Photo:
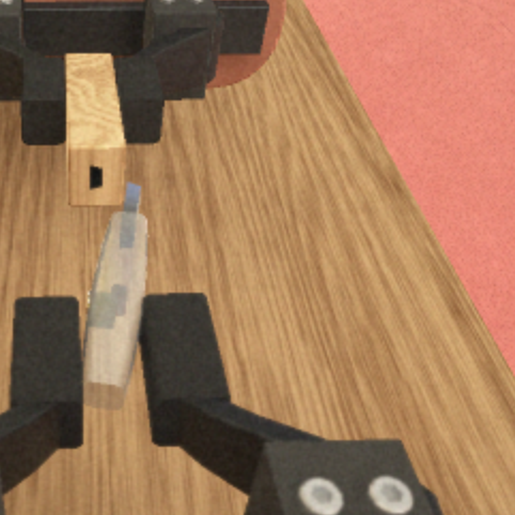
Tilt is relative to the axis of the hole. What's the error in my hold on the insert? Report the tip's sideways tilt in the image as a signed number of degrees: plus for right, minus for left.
12°
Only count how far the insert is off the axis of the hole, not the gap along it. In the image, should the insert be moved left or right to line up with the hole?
Left
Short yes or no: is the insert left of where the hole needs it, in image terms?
No
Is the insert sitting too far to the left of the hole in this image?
No
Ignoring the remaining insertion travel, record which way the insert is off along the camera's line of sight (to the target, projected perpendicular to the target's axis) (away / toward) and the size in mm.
Toward, 6 mm
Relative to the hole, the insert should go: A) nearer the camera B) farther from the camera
B
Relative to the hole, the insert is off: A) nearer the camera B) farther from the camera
A
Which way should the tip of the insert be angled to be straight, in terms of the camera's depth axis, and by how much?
Away from the camera, 6°
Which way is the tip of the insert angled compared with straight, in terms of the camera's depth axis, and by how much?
Toward the camera, 6°
